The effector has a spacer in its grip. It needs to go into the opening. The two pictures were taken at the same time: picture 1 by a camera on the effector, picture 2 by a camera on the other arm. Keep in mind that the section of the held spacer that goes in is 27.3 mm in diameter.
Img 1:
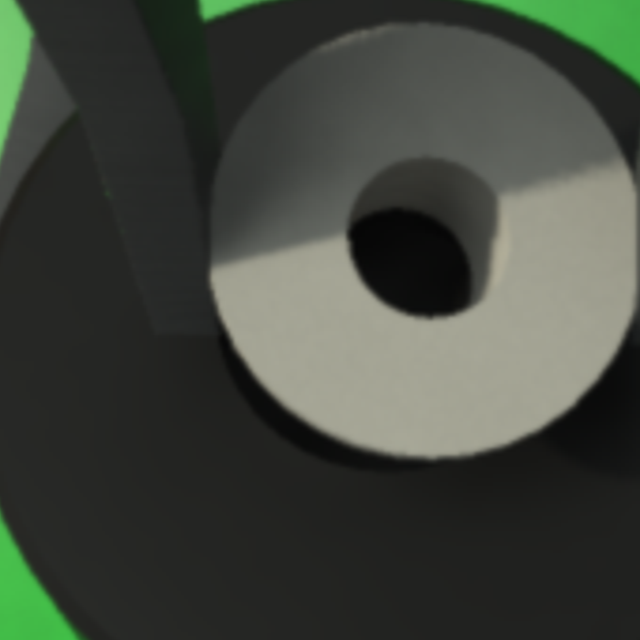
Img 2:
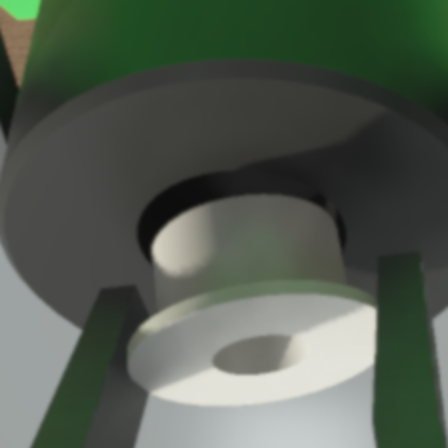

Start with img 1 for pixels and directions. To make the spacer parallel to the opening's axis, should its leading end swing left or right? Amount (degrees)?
right, 6.5 deg

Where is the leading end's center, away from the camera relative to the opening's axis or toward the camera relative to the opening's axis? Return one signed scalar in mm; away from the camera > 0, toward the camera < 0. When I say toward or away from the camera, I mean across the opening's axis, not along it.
2

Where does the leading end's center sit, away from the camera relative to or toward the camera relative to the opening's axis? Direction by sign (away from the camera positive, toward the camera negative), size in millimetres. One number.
2

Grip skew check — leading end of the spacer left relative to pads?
yes

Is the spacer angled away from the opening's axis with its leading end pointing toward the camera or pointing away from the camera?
away
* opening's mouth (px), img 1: (385, 309)
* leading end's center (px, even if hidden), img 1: (399, 280)
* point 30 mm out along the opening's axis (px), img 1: (398, 177)
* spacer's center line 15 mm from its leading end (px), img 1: (423, 245)
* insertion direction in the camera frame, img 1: [-0.05, 0.25, 0.97]
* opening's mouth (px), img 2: (241, 239)
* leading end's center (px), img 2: (245, 245)
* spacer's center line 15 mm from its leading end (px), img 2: (258, 337)
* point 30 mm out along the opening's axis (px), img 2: (237, 419)
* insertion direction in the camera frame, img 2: [0.01, -0.80, 0.59]
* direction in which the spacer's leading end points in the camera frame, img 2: [-0.13, -0.87, 0.48]
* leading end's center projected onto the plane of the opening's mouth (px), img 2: (245, 231)
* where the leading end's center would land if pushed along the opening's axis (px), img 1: (398, 290)
